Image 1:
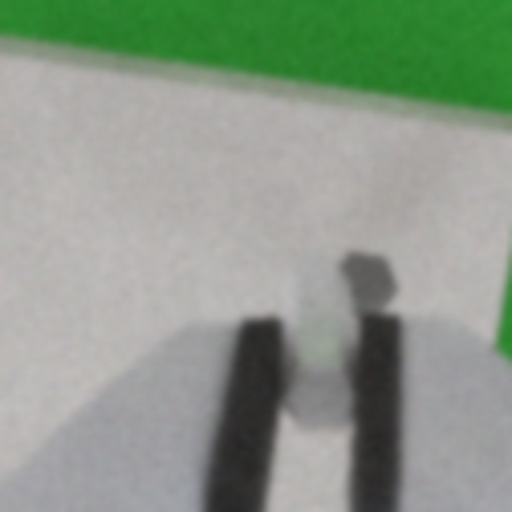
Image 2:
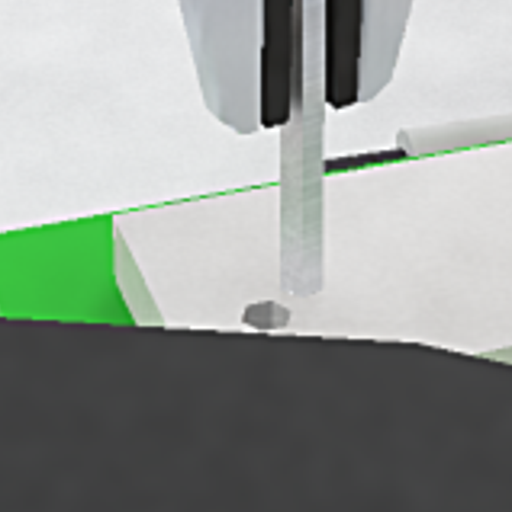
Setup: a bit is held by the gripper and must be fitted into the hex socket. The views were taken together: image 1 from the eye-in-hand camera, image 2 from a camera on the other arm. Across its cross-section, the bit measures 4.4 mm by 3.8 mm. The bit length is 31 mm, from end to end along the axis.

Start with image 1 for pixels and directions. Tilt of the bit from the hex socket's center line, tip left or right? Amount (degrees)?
left, 1°
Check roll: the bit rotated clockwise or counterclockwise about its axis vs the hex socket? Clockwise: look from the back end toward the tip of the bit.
counterclockwise
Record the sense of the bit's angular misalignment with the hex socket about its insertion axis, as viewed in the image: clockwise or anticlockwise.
anticlockwise
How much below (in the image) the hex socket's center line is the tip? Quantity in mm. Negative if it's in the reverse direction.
-0.8
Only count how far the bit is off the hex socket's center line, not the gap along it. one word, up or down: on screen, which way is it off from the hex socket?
up
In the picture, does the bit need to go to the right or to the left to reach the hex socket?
It needs to go to the right.
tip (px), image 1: (314, 282)
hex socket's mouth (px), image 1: (363, 285)
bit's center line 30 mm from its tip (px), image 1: (321, 394)
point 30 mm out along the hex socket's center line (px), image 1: (367, 402)
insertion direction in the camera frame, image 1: [0.03, -0.27, 0.96]
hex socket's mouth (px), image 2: (266, 316)
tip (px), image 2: (301, 284)
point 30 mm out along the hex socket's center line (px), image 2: (268, 25)
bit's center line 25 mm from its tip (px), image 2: (301, 45)
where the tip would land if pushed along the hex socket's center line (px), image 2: (301, 311)
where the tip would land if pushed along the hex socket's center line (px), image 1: (314, 272)
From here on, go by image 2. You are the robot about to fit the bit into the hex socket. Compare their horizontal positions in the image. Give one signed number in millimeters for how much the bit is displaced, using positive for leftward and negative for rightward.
-3.1 mm
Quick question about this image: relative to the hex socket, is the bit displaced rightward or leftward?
It's displaced rightward.
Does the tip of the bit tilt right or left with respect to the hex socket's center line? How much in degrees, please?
right, 1°
